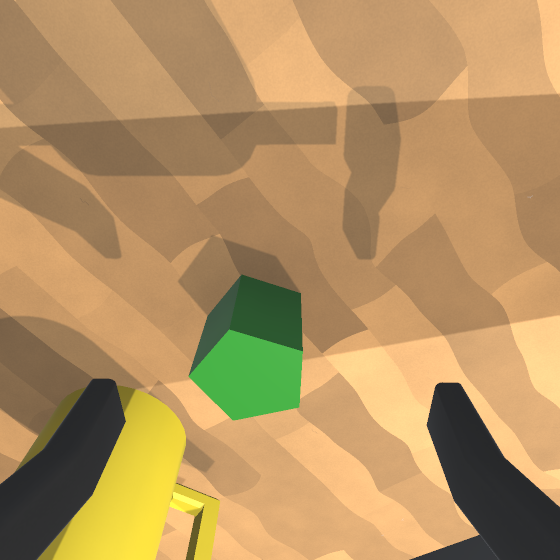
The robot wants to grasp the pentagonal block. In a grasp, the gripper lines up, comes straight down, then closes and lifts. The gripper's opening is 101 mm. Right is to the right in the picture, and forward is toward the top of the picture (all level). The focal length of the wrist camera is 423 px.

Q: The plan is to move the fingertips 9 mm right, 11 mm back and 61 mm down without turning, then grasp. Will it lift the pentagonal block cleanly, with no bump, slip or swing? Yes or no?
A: Yes

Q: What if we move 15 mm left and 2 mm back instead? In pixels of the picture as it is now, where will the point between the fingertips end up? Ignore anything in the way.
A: (228, 408)

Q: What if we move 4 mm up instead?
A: (273, 412)

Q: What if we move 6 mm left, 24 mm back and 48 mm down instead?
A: (266, 364)

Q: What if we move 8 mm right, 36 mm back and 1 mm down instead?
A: (296, 473)

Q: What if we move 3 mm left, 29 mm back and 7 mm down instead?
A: (266, 447)

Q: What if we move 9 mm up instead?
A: (272, 427)

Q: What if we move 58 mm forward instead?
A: (272, 241)
